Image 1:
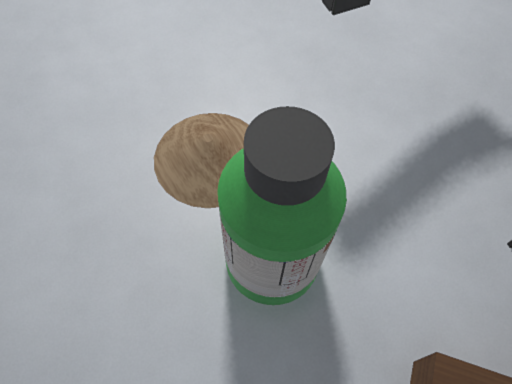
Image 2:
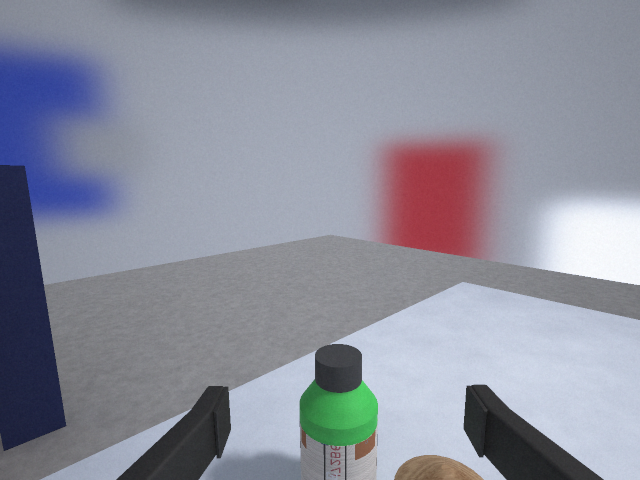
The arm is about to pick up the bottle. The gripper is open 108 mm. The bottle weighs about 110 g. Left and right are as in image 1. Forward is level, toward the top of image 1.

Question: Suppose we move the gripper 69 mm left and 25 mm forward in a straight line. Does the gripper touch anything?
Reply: Yes.
